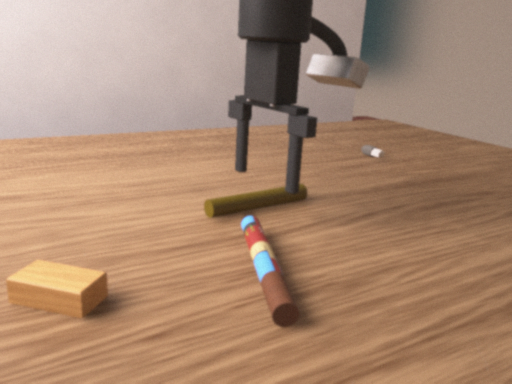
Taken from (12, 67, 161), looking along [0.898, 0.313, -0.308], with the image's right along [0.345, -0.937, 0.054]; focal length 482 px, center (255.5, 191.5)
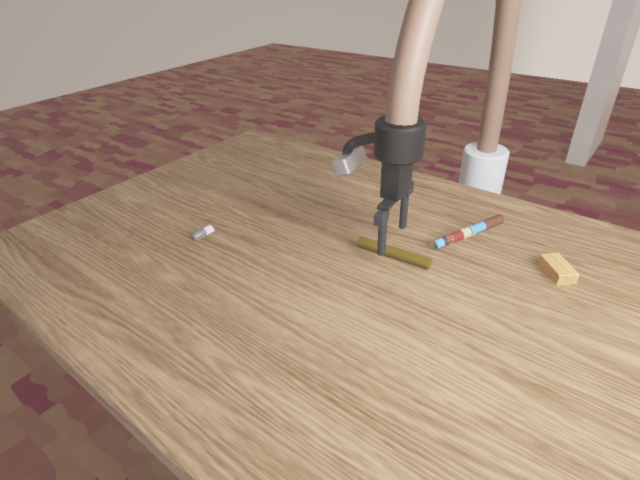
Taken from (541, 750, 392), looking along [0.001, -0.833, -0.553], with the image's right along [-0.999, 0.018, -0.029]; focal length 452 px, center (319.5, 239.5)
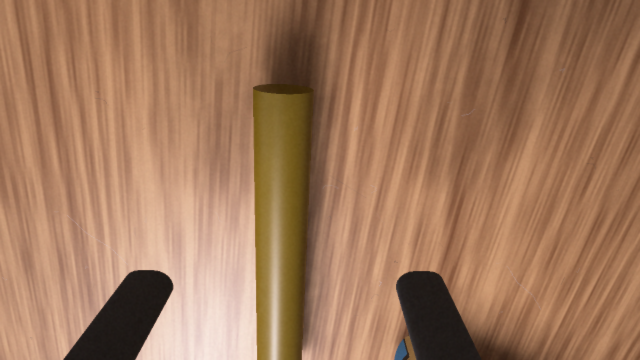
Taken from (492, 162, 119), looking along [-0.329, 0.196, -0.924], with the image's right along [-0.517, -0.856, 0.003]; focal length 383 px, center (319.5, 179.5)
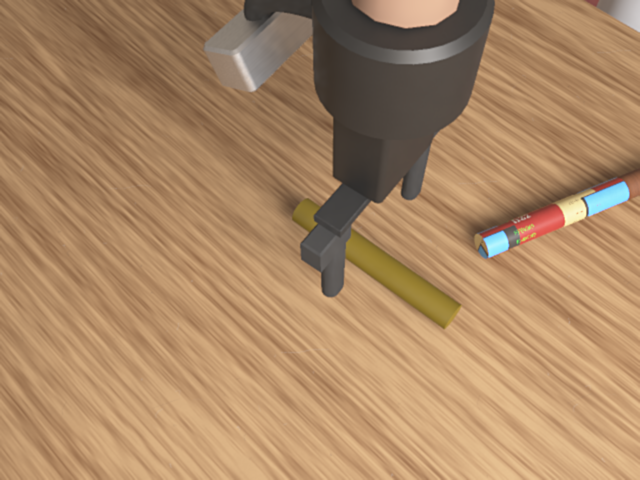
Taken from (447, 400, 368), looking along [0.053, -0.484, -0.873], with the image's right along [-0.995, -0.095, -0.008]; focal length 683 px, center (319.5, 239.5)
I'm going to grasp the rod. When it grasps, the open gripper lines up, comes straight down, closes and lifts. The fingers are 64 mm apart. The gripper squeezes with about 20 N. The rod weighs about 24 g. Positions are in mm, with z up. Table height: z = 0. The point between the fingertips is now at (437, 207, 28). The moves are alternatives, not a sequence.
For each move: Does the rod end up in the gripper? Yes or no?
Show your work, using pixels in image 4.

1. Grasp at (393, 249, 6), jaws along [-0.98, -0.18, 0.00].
Open fingertips: (388, 333) and (500, 324)
Their height above the table: 6 mm
Way in: clear.
The fingers overlap it by 11 mm from their tips.
They meet a corner or a slope.
That's too steep for friction to hold.
Answer: No

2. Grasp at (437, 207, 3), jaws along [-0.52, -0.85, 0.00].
Open fingertips: (339, 297) and (400, 222)
Their height above the table: 3 mm
Way in: clear.
The fingers overlap it by 14 mm from their tips.
Width at the pads: 16 mm
Once gripped, the pads press on it head-on.
Weight: about 24 g
Center of mass: (373, 261), 4 mm horizontally from the middle of where it's gripped
The pads can hold that.
Answer: Yes

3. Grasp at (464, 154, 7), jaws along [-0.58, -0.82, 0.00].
Open fingertips: (300, 211) and (365, 148)
Their height above the table: 7 mm
Way in: a finger hits the rod at (298, 204).
Answer: No

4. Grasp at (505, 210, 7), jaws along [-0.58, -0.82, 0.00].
Open fingertips: (221, 287) and (294, 216)
Their height above the table: 7 mm
Way in: a finger hits the rod at (304, 205).
Answer: No
